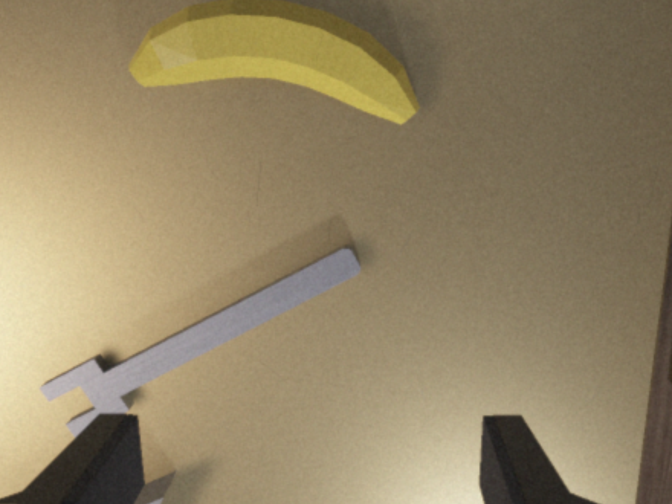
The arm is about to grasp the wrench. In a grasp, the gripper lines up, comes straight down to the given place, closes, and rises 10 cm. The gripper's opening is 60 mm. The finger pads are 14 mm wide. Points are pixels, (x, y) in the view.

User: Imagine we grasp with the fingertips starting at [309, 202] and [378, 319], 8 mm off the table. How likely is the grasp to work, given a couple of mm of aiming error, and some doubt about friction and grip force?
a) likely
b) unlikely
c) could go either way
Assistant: c
